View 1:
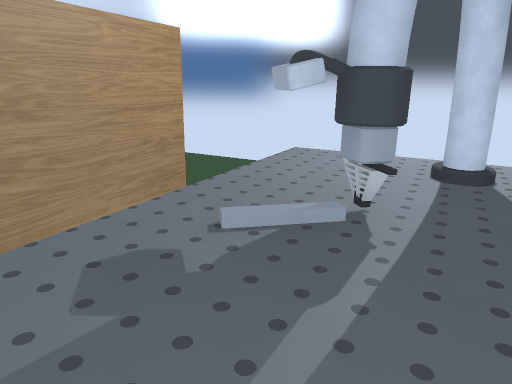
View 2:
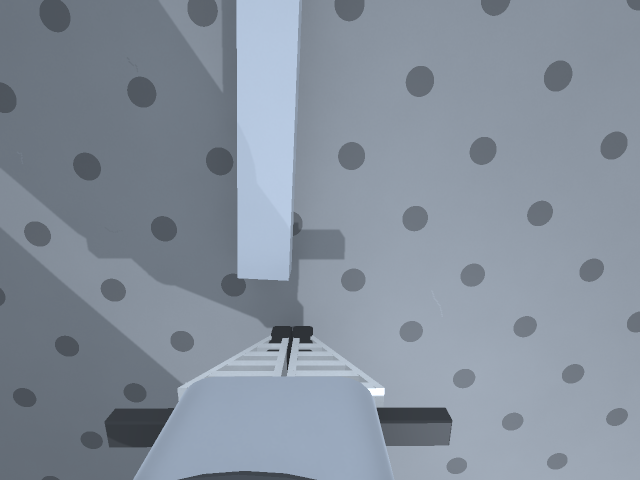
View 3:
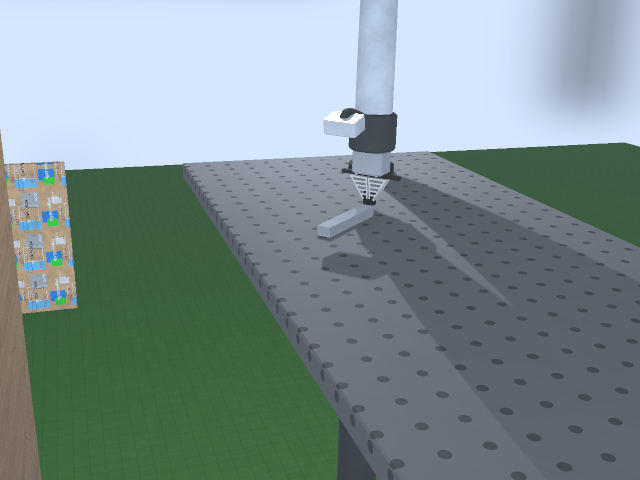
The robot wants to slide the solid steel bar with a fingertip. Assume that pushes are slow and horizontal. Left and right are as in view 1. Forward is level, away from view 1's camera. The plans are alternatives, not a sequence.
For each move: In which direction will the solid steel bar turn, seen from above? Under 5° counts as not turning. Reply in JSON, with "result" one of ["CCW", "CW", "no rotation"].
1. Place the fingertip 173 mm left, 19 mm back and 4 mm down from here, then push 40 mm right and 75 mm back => {"result": "CCW"}
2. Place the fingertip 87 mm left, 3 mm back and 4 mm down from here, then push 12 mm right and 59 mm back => {"result": "CW"}
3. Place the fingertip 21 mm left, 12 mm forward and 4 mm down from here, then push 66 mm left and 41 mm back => {"result": "CW"}
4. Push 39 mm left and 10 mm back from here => {"result": "no rotation"}
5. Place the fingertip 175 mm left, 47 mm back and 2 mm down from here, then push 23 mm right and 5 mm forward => {"result": "no rotation"}
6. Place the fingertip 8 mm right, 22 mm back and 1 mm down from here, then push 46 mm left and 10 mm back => {"result": "no rotation"}
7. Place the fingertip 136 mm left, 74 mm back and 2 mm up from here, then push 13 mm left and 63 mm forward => {"result": "CW"}
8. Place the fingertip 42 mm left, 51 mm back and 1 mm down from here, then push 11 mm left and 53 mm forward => {"result": "CCW"}
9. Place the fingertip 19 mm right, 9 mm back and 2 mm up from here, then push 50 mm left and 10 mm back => {"result": "no rotation"}
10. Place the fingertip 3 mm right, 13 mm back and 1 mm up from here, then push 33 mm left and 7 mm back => {"result": "no rotation"}
